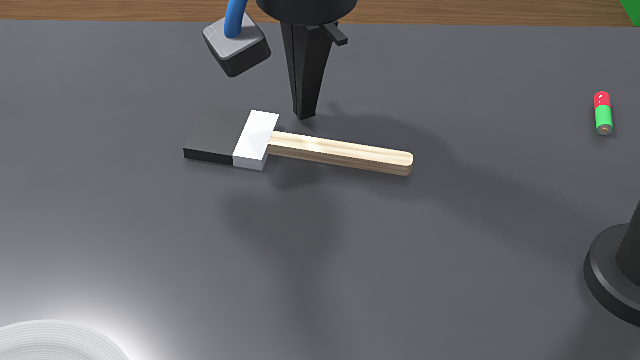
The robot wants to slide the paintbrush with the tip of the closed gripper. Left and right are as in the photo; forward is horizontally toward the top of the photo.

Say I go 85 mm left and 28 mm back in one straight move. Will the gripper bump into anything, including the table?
Yes.
